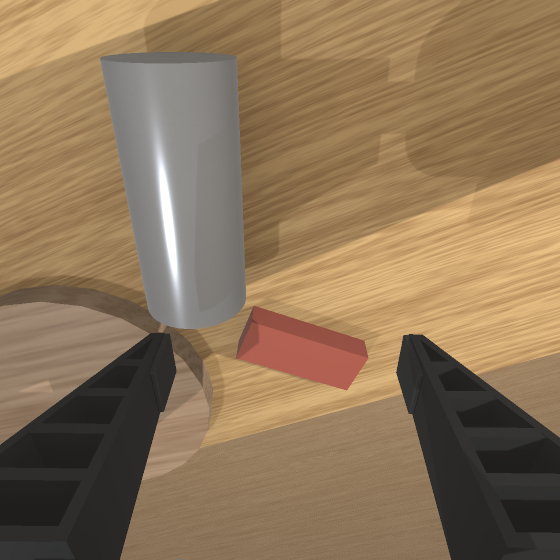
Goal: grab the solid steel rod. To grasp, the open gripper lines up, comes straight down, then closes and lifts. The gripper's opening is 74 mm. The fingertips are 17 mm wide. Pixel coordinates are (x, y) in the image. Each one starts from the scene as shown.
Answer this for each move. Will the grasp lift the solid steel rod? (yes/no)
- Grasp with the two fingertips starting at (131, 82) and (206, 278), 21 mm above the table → no
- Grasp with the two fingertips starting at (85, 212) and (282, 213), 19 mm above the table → yes
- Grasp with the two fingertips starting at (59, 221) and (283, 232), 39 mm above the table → no
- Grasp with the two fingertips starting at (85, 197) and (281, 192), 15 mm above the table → yes
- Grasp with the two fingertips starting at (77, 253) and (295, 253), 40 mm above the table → no
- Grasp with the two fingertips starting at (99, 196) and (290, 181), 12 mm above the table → yes
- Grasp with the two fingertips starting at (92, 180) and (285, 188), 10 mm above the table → yes
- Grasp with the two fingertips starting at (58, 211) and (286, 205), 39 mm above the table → no
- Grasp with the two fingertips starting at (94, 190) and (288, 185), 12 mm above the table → yes
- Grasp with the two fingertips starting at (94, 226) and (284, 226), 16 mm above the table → yes
